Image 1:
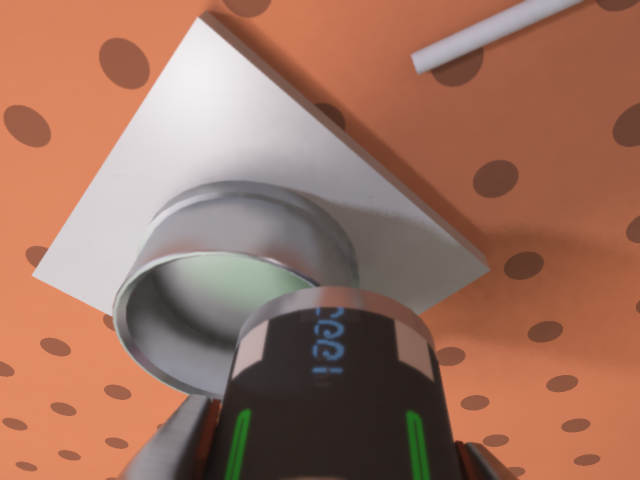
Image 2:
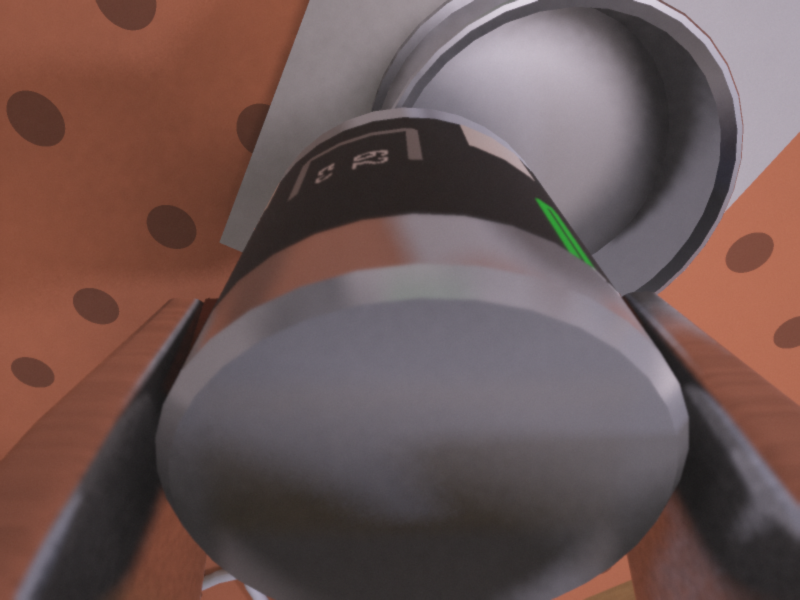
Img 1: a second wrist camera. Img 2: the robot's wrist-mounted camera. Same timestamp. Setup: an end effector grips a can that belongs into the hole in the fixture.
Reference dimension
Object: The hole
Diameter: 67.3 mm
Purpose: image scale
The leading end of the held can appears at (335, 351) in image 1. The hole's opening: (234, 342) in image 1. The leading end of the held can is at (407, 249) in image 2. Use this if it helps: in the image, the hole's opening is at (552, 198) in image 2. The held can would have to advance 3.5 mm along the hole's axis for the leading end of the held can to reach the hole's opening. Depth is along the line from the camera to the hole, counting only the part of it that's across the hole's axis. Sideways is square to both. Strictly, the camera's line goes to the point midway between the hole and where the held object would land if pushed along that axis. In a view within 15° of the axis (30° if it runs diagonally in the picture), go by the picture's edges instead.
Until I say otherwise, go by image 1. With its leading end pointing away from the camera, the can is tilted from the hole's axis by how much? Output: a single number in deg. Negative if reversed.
0.0
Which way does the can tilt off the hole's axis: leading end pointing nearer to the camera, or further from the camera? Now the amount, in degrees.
0.0°
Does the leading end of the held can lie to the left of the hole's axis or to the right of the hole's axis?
Right
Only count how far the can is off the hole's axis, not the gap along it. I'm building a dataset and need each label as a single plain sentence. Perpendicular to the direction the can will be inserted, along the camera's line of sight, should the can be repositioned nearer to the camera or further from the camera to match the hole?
It should be repositioned further from the camera.
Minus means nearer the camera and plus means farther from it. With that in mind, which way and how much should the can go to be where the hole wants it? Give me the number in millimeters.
+6.6 mm
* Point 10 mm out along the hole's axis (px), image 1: (227, 370)
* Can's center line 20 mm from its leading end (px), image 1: (333, 414)
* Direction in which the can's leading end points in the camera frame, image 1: [0.05, -0.62, 0.78]
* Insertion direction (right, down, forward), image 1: [0.05, -0.62, 0.78]
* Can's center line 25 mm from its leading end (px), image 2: (411, 319)
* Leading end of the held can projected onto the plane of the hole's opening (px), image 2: (406, 242)
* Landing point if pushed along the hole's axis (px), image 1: (335, 341)
